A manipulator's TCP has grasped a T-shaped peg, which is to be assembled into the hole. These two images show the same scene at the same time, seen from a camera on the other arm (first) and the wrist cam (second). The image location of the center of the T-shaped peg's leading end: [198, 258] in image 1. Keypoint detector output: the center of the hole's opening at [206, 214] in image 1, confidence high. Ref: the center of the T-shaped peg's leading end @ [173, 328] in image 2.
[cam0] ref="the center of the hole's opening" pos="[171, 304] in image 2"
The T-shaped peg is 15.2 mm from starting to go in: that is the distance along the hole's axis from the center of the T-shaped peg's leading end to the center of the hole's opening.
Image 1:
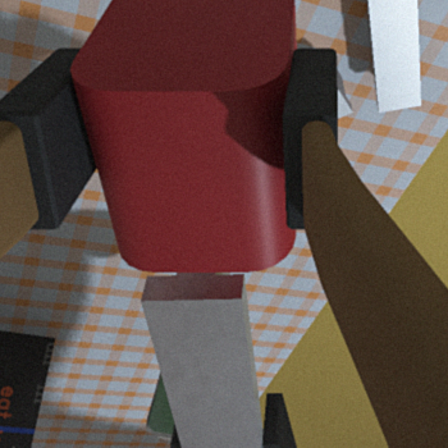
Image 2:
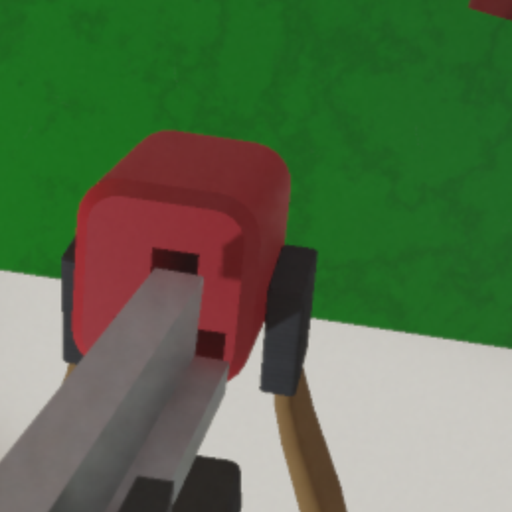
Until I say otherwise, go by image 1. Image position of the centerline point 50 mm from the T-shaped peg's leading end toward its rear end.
[221, 383]

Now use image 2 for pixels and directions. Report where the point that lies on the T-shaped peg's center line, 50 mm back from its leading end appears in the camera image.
[91, 453]

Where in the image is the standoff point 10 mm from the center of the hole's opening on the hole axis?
[158, 324]

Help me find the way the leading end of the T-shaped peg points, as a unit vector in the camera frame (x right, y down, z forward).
[0.05, -0.34, 0.94]

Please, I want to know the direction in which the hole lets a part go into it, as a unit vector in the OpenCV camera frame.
[0.06, -0.37, 0.93]

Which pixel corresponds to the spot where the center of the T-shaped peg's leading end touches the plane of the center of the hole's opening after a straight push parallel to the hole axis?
[191, 298]

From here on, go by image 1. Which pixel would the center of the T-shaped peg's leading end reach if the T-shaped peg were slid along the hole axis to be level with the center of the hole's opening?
[189, 207]

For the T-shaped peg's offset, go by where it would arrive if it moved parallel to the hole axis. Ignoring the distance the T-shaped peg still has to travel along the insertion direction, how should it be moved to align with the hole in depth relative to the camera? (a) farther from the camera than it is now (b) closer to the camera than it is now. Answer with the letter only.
b

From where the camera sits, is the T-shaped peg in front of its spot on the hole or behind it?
behind

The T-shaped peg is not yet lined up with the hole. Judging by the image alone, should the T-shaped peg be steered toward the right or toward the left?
Toward the right

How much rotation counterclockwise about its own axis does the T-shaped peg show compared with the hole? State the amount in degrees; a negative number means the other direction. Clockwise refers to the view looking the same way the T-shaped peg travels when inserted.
-1.6

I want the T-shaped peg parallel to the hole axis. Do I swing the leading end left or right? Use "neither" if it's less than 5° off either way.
neither

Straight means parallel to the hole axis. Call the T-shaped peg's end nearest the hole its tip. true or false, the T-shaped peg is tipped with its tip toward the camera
true

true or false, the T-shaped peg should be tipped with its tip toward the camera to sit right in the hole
false

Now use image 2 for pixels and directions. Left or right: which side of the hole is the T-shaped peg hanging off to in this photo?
right

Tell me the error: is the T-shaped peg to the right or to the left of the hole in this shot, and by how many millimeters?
To the right, 4 millimeters
